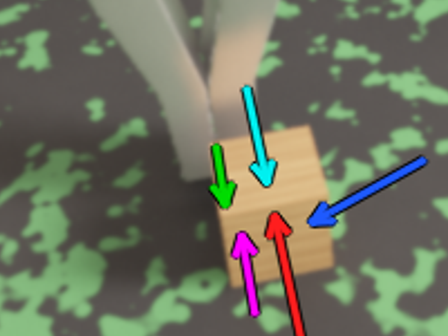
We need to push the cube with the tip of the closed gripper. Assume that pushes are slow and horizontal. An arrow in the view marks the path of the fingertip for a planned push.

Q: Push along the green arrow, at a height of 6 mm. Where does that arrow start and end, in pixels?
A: From (216, 147) to (225, 204)

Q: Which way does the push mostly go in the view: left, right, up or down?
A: down

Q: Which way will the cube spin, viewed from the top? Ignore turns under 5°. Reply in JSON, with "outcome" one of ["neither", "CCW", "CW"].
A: {"outcome": "CCW"}
